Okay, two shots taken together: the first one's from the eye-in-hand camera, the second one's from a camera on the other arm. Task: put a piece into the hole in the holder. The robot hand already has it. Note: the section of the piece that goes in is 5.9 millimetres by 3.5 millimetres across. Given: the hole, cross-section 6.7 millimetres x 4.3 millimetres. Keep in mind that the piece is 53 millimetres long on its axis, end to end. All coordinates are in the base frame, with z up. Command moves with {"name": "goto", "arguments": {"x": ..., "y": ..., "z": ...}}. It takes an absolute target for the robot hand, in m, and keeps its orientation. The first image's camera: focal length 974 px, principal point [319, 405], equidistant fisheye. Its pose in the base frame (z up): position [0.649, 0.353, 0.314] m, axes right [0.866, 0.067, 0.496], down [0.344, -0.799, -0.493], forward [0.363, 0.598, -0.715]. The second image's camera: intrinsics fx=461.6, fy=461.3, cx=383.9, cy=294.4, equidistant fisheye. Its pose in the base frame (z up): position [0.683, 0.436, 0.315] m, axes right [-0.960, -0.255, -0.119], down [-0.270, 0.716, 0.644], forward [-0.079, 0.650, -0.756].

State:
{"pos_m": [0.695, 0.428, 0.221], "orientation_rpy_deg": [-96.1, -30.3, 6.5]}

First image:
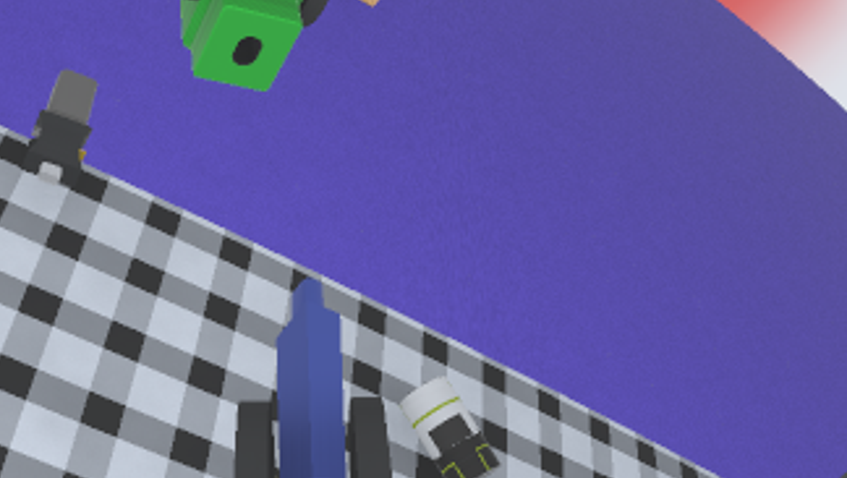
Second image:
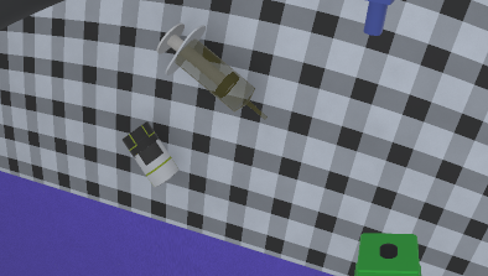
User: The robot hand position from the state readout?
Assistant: [0.695, 0.428, 0.221]
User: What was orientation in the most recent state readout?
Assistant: [-96.1, -30.3, 6.5]
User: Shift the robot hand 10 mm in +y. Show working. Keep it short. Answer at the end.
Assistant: Now at [0.695, 0.428, 0.221]
Move by [0.000, 0.010, 0.000]
x: 0.695 + 0.000 = 0.695
y: 0.428 + 0.010 = 0.438
z: 0.221 + 0.000 = 0.221
Final answer: {"name": "goto", "arguments": {"x": 0.695, "y": 0.438, "z": 0.221}}
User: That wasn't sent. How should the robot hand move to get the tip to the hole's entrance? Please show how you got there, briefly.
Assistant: Now at [0.695, 0.428, 0.221]
Move by [-0.017, 0.051, 0.000]
x: 0.695 - 0.017 = 0.678
y: 0.428 + 0.051 = 0.479
z: 0.221 + 0.000 = 0.221
Final answer: {"name": "goto", "arguments": {"x": 0.678, "y": 0.479, "z": 0.221}}
